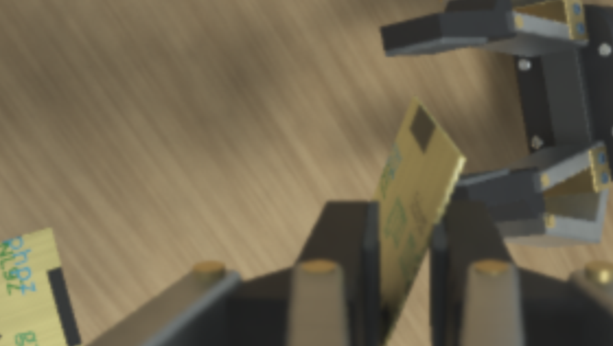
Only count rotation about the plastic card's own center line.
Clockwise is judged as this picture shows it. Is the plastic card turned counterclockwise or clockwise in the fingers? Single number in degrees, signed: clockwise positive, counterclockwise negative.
22
